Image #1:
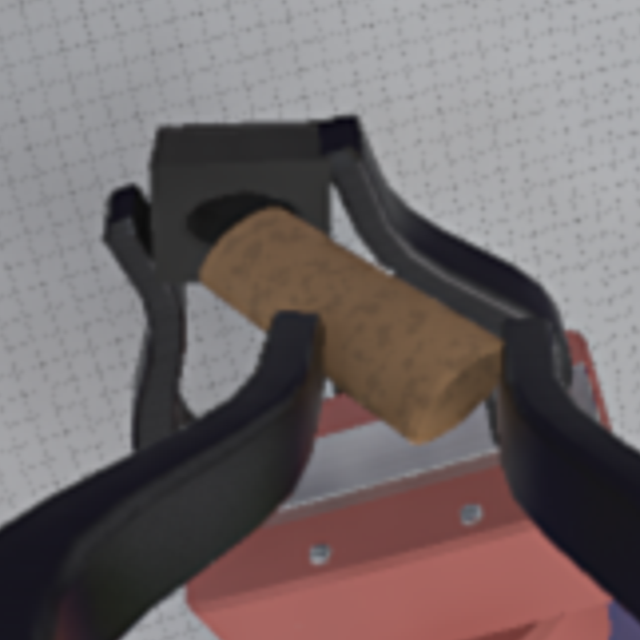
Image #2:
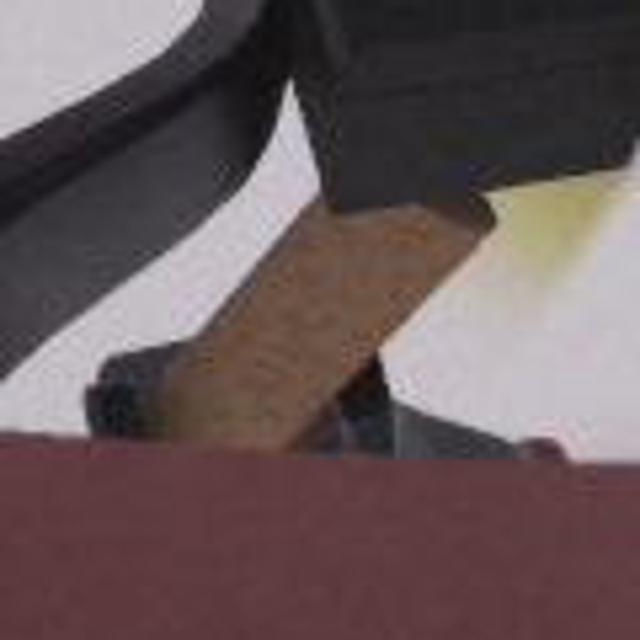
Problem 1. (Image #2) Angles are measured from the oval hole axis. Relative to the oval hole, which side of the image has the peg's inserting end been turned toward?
Right

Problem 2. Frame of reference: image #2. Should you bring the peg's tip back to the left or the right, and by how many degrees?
The left, 26°

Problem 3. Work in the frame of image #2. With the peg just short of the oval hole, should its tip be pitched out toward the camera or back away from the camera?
Out toward the camera

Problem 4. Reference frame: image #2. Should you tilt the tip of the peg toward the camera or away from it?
toward
